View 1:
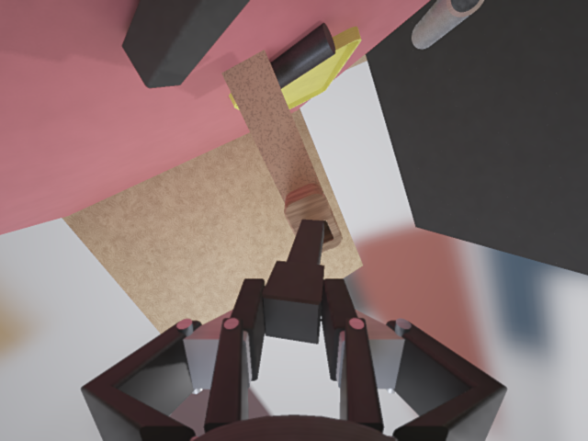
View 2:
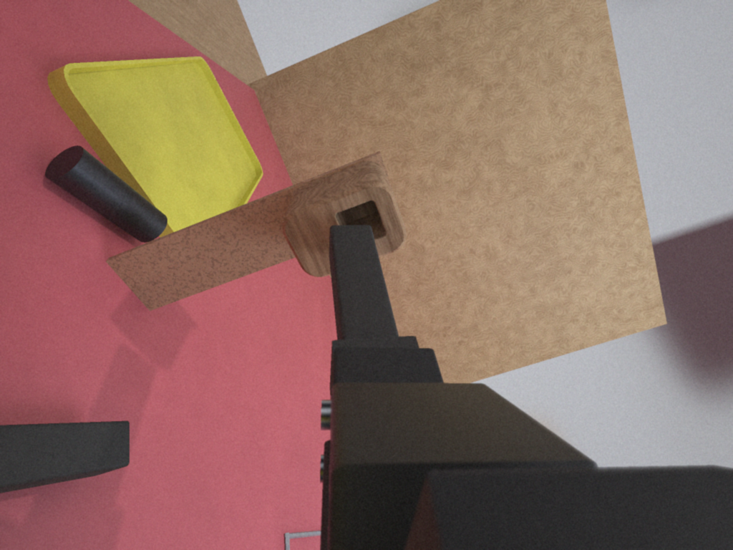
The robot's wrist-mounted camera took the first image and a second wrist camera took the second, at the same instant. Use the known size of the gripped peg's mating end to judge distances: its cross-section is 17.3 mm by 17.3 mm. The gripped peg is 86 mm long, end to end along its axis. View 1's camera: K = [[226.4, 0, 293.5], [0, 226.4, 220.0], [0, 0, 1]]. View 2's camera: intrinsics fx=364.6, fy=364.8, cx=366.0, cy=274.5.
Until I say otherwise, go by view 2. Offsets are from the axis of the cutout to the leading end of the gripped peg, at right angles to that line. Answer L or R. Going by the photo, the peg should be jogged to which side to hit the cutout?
R

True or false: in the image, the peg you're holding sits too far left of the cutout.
True

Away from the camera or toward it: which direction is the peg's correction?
Toward the camera.

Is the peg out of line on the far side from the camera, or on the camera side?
On the far side from the camera, 5.3 mm.

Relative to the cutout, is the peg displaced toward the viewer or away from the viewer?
Away from the viewer

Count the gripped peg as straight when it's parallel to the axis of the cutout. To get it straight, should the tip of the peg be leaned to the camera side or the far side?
Lean it 11.4° to the far side.

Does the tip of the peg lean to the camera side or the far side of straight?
It leans to the camera side, by 11.4°.

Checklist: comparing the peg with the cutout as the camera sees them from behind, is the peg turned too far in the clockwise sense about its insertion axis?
Yes

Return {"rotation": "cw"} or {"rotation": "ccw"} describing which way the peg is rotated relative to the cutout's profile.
{"rotation": "cw"}

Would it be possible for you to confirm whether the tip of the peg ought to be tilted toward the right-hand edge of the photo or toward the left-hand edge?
It ought to be tilted toward the right-hand edge.
